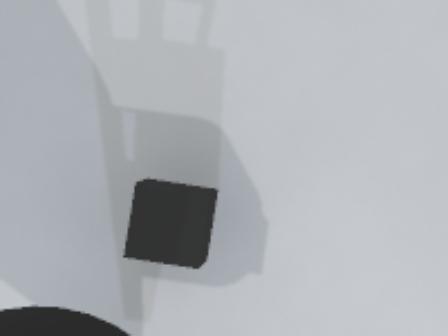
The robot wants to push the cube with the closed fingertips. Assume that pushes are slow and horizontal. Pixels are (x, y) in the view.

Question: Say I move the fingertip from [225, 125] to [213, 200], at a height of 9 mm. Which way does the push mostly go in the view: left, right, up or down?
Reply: down

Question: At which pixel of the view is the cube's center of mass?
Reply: [172, 222]

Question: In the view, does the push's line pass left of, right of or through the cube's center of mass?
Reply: Right of it

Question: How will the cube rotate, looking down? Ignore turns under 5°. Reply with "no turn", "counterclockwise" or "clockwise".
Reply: clockwise
